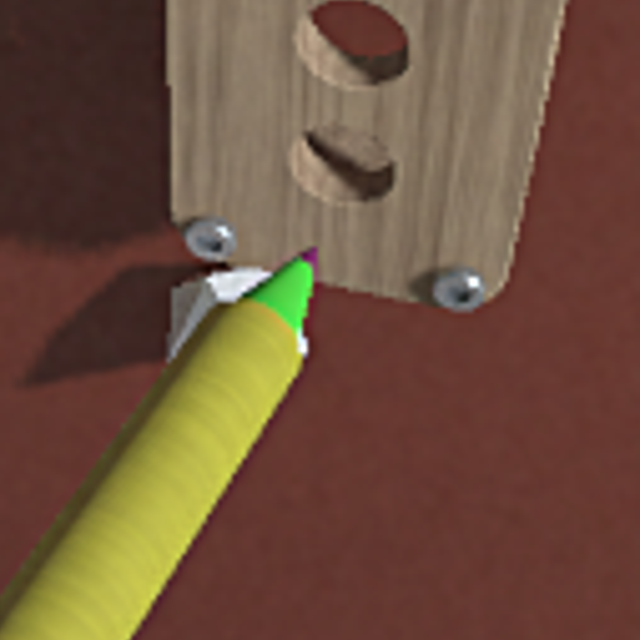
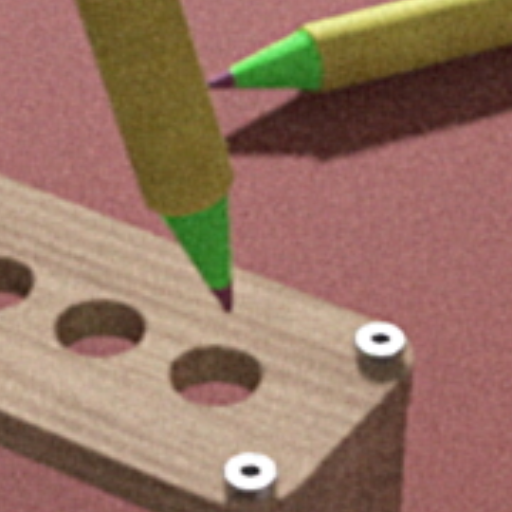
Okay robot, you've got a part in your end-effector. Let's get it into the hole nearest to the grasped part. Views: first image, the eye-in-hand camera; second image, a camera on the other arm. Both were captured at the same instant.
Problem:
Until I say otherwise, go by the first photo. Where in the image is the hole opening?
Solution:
(342, 166)
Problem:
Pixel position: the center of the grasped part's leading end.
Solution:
(313, 250)
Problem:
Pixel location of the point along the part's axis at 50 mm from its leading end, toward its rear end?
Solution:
(123, 531)
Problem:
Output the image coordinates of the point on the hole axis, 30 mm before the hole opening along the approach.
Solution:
(289, 353)
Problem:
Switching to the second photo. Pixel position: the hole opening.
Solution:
(215, 375)
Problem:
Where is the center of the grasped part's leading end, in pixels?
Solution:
(228, 310)
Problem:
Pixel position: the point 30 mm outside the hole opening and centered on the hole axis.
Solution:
(213, 176)
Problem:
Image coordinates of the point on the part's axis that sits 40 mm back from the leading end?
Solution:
(140, 38)
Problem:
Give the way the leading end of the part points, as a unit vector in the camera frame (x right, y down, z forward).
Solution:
[0.22, 0.63, 0.74]
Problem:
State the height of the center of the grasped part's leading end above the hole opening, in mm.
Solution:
11.9 mm
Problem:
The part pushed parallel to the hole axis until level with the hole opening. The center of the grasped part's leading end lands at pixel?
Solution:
(229, 386)
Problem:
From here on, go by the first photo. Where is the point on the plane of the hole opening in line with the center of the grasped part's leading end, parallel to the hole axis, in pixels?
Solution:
(333, 181)
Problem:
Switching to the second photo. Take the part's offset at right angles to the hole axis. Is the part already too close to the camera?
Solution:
Yes
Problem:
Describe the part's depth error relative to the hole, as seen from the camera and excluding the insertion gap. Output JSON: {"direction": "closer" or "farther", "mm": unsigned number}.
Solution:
{"direction": "closer", "mm": 2.2}
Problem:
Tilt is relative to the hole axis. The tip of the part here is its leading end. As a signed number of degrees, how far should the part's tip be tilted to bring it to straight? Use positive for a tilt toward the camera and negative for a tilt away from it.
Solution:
+2°
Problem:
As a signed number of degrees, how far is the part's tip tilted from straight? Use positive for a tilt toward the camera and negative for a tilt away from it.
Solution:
-2°
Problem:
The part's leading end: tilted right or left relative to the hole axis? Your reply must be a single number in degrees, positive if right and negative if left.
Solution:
+14
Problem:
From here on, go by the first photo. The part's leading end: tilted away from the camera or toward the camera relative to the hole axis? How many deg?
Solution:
Away, 9°
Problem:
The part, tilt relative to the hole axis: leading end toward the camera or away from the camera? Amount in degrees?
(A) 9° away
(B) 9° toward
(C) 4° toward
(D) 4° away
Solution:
A
